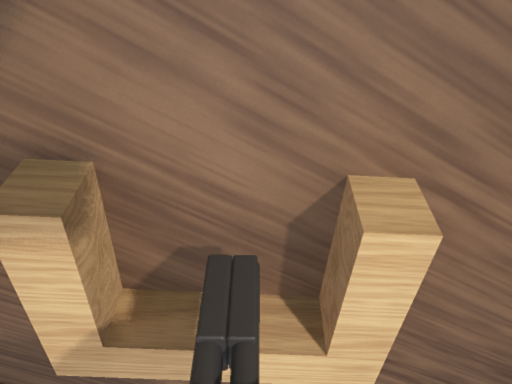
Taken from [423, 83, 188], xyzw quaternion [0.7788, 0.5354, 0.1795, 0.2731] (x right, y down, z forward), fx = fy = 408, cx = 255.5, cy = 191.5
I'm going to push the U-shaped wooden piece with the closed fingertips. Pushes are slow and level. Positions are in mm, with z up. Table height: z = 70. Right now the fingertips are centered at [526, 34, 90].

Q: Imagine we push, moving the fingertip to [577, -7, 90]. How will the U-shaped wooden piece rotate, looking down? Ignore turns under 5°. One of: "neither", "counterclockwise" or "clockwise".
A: neither
